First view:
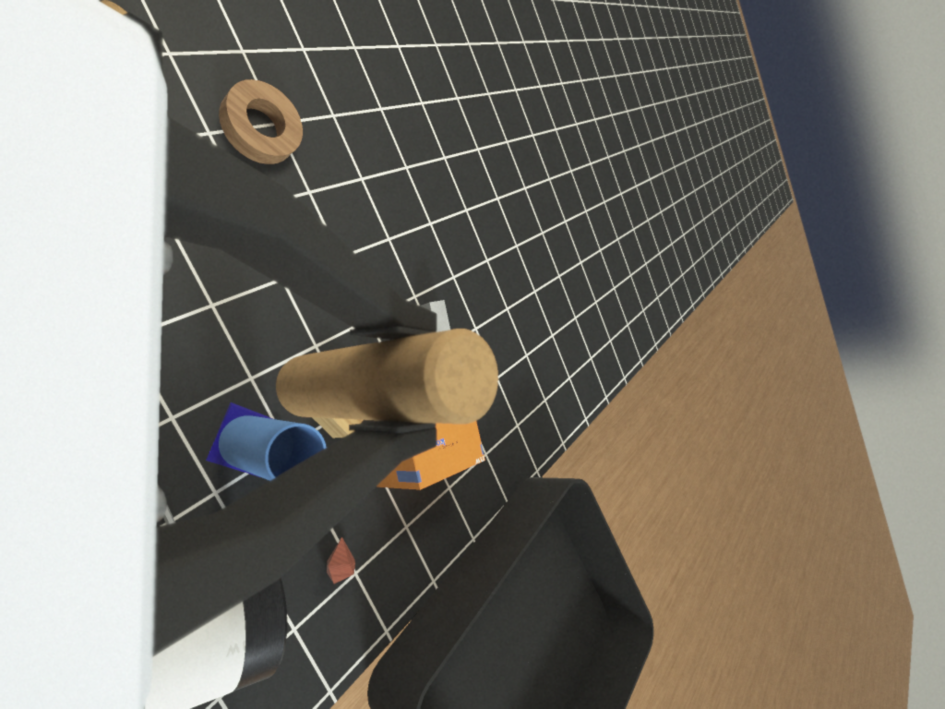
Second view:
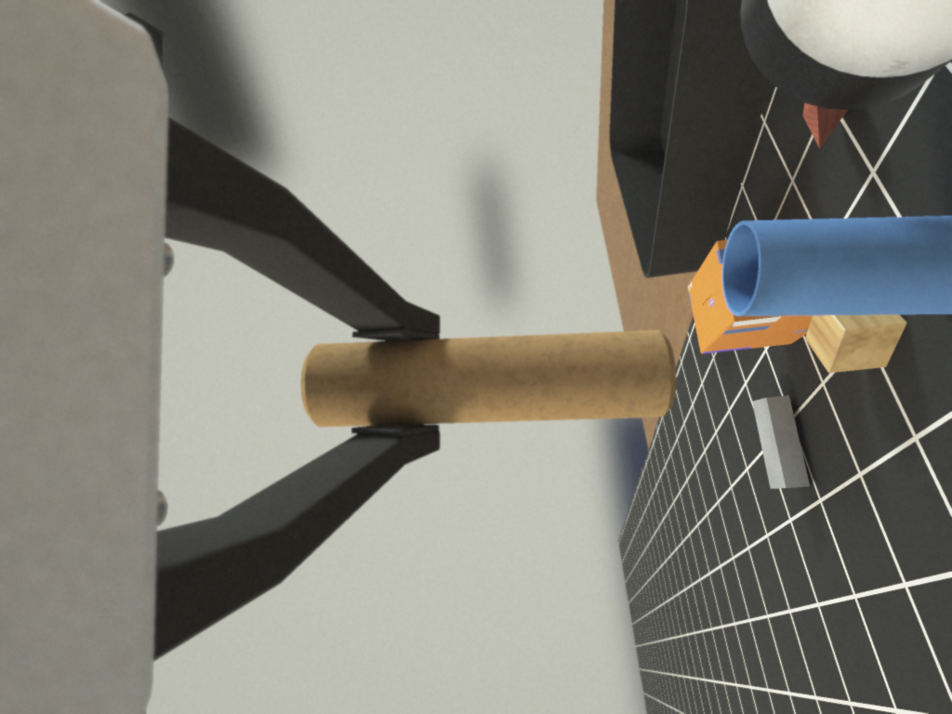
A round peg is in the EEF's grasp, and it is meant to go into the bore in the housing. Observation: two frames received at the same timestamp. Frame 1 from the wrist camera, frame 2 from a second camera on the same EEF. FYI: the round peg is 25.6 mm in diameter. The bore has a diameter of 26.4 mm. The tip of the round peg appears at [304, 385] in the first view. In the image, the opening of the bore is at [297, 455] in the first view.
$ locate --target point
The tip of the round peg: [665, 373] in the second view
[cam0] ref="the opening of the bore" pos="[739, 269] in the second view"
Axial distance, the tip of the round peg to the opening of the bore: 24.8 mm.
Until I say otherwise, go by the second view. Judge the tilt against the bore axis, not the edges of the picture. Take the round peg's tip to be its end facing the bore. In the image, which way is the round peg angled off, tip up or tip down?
Tip up
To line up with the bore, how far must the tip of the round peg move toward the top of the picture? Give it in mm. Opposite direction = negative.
31
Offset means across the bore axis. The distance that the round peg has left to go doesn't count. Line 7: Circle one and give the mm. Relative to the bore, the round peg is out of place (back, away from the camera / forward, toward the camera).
Forward, toward the camera, 11 mm
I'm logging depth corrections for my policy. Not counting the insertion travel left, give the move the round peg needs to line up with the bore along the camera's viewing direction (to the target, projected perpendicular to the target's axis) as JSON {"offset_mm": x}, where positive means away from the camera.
{"offset_mm": 11}
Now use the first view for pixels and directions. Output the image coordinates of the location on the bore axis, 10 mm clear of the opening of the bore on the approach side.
[306, 457]
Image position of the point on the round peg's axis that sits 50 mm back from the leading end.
[364, 382]
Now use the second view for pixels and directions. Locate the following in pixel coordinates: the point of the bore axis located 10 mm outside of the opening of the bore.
[705, 269]
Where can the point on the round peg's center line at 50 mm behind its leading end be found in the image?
[495, 379]
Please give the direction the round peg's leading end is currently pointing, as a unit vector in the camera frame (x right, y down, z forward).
[1.00, -0.04, -0.07]
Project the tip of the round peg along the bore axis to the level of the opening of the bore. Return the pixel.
[752, 373]
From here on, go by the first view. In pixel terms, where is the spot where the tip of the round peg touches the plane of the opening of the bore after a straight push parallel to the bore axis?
[282, 385]
